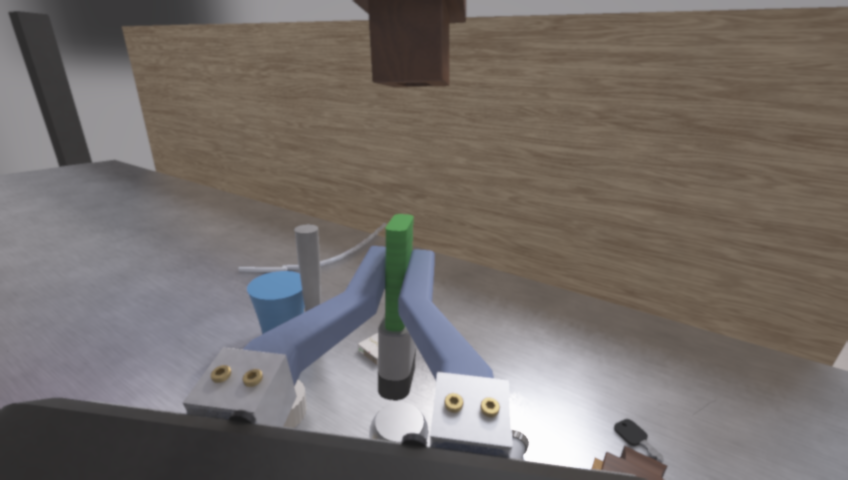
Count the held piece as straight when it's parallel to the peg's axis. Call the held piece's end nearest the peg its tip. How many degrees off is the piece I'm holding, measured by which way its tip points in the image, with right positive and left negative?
3°
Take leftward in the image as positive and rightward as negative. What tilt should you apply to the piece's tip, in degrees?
3°
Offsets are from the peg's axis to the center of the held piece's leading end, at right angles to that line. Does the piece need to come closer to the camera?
No.
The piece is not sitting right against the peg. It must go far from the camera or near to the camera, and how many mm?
Far from the camera, by 5.8 mm.
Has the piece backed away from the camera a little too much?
No
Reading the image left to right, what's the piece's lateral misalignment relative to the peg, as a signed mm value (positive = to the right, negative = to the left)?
+3.8 mm
